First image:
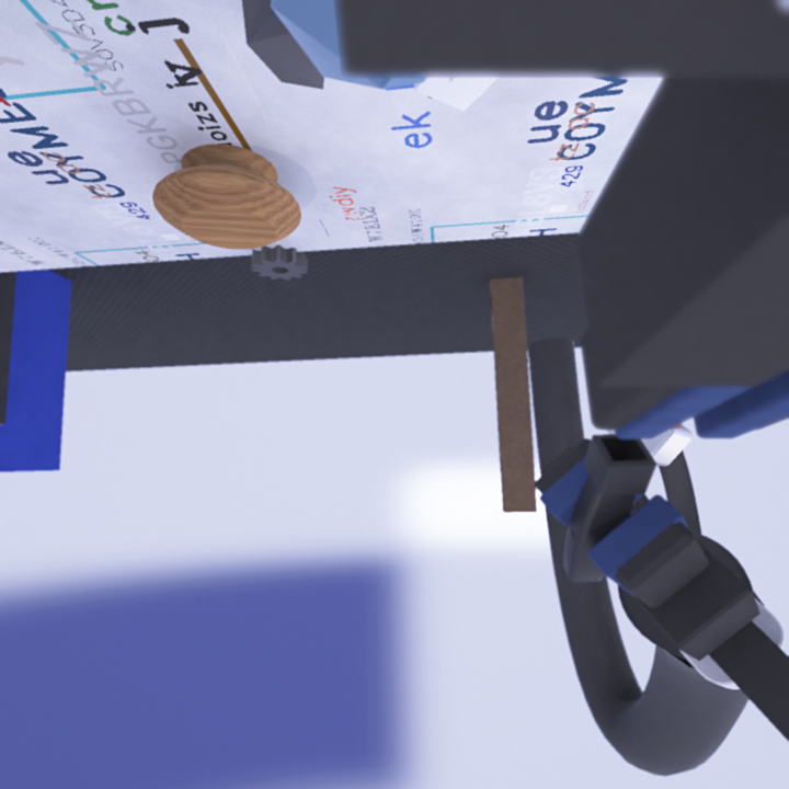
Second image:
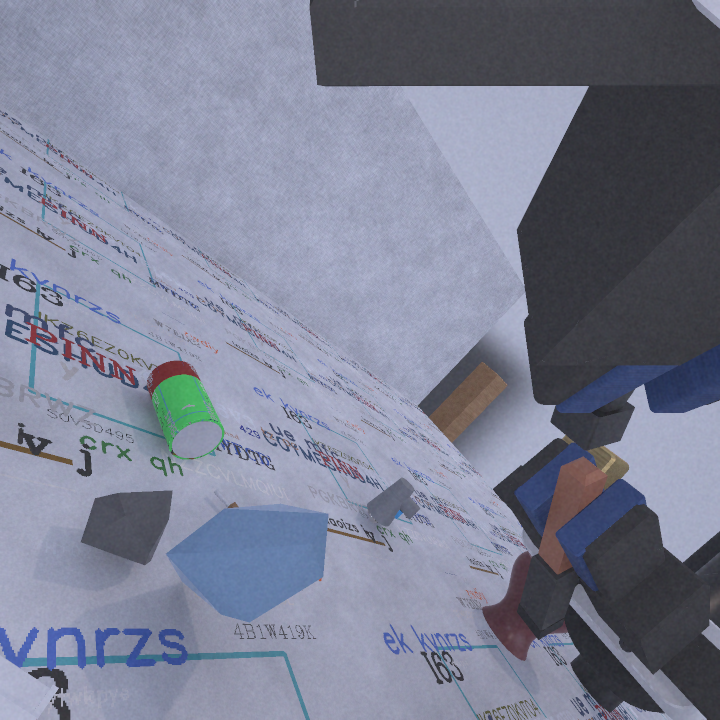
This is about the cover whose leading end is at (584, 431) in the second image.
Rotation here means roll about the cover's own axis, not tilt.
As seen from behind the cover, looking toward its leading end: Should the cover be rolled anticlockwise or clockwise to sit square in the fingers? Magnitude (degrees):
clockwise, 23°
